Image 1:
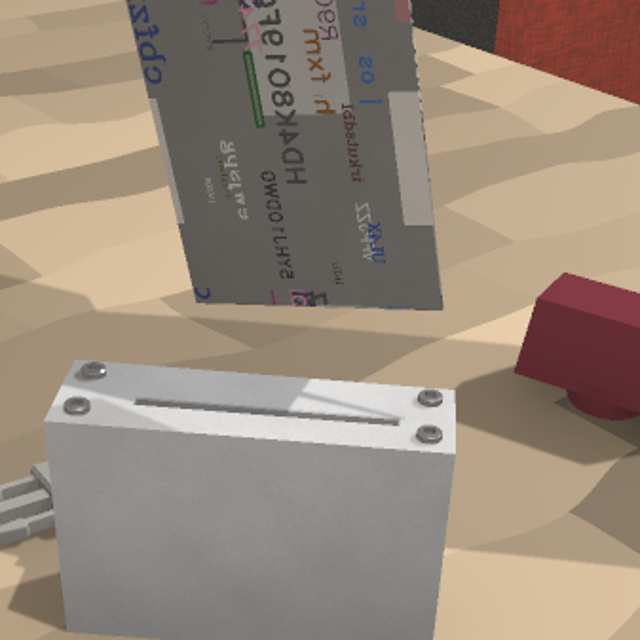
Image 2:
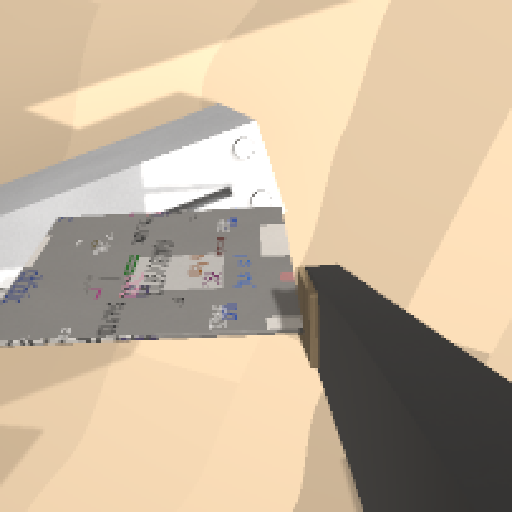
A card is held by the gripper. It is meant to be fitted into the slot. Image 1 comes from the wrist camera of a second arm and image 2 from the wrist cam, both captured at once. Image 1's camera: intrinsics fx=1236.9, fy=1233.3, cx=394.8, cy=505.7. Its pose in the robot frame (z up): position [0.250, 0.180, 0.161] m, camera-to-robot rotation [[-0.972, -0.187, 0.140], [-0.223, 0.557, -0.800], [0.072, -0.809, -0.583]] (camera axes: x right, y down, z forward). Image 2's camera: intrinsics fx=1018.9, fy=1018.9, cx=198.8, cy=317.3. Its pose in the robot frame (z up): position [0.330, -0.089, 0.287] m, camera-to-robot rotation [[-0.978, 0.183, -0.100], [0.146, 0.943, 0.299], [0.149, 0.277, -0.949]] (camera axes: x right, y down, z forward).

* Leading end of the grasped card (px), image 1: [316, 306]
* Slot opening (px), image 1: [266, 411]
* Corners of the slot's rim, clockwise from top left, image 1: [135, 397], [398, 418], [397, 425], [133, 403]
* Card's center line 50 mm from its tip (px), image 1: [272, 55]
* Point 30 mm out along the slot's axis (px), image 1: [268, 281]
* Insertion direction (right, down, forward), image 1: [-0.07, 0.81, 0.58]
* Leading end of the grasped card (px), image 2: [169, 213]
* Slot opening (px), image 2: [132, 228]
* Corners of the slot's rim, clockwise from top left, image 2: [31, 261], [229, 186], [232, 195], [35, 270]
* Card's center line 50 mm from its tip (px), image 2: [153, 273]
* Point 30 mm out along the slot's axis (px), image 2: [144, 253]
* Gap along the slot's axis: 22.8 mm
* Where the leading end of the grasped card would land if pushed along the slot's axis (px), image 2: [158, 197]
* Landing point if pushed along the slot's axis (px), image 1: [312, 402]

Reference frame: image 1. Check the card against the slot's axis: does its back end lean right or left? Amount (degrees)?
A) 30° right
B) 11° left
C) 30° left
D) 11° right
B

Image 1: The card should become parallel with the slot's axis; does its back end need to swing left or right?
Right

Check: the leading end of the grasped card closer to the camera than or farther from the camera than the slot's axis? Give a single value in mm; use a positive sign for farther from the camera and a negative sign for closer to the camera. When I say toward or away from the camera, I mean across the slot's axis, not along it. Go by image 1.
+4.3

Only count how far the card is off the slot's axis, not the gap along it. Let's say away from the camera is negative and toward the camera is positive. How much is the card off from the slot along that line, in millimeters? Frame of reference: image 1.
-4.3 mm

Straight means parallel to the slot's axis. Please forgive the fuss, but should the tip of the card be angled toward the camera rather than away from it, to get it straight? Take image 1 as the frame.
No

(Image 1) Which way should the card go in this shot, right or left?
It should go left.

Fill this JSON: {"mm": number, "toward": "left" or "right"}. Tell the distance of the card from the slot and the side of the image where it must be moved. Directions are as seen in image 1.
{"mm": 9.7, "toward": "left"}

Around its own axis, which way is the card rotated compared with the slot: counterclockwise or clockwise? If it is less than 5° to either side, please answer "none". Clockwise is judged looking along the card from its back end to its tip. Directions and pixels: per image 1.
Clockwise

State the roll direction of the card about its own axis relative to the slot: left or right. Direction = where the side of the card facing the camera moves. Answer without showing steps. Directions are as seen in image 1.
Left

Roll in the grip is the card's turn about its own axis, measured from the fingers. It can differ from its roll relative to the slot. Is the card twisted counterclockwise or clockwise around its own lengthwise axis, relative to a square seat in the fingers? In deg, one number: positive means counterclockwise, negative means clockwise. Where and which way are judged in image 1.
0

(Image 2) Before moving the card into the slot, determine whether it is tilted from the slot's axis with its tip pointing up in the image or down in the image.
Up

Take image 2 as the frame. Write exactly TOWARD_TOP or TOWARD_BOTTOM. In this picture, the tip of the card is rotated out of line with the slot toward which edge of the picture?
TOWARD_TOP
